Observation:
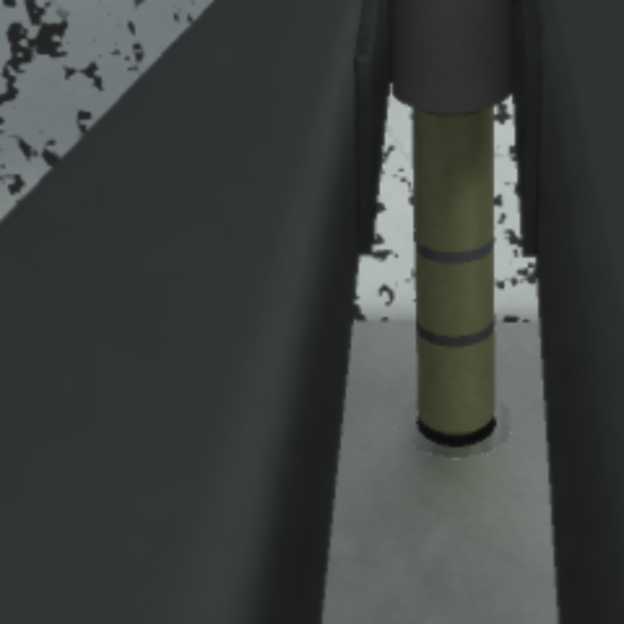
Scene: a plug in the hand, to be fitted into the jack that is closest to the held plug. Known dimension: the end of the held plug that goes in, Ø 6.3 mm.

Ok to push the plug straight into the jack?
Yes. It's lined up and straight, so slide it straight in.
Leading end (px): (456, 420)
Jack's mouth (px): (456, 422)
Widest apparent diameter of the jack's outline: 79 px
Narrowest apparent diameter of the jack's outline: 48 px
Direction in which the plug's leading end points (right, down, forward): [0.00, 0.94, 0.34]
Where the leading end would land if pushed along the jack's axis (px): (456, 421)
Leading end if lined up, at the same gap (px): (456, 420)
